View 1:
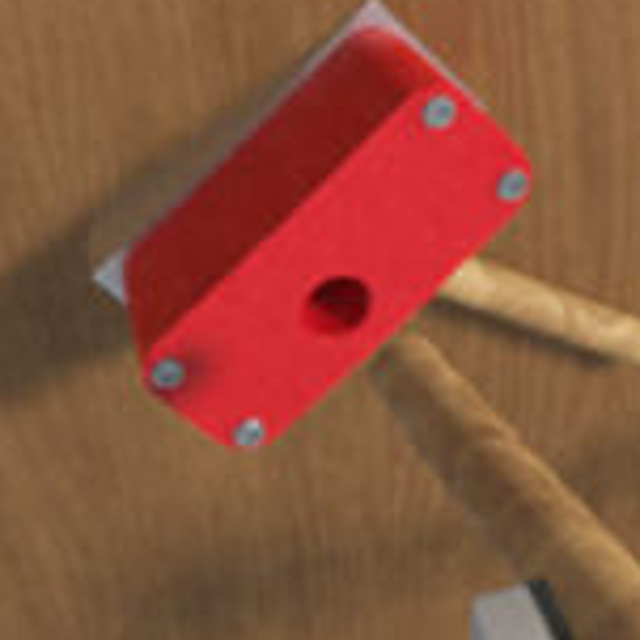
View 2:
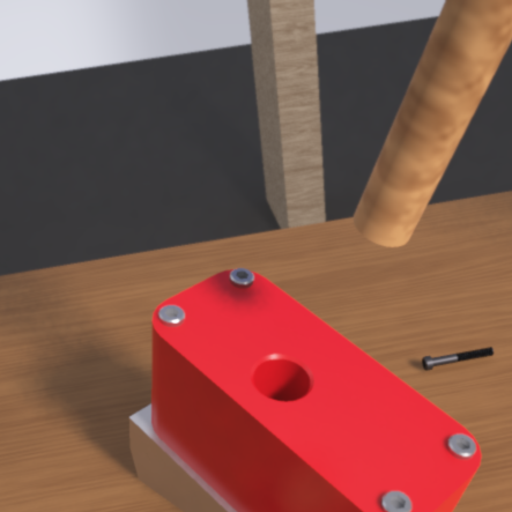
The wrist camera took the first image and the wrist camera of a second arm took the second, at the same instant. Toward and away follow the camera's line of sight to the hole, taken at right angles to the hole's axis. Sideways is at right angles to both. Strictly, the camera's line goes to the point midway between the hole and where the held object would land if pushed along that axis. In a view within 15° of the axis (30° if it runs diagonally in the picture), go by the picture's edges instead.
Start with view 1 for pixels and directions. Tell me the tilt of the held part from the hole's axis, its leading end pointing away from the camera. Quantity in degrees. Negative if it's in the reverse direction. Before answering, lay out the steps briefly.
If it were straight, the held part would be seen about 39° from end-on
It's seen about 34° from end-on
Its back end leans 39 - 34 = 5° nearer to the camera, so its leading end points further from the camera
=> 5

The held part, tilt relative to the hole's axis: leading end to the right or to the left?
left

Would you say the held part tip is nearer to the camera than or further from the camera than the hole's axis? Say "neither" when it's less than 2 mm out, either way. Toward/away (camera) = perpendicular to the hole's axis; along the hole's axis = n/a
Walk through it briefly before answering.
View 1: leading end at (401, 368), hole at (337, 308)
View 2: leading end at (381, 226), hole at (282, 377)
Let g be the gap along the axis, d the offset away from view 1's camera, and s the offset to the right in view 1
s ≈ 4.2 mm
In view 1 it looks 12.5 mm out along the axis: 0.57 g + 0.82 d - 0.01 s = 12.5
In view 2 it looks 29.6 mm out along the axis: 0.69 g - 0.45 d - 0.57 s = 29.6
Solving: g = 38.8 mm, d = -11.7 mm
=> nearer
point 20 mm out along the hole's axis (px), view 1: (369, 368)
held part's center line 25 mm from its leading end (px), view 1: (470, 449)
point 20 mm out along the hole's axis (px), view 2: (296, 307)
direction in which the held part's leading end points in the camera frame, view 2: [-0.25, 0.59, 0.77]
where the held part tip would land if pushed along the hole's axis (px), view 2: (338, 375)
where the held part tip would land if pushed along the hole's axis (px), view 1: (331, 249)
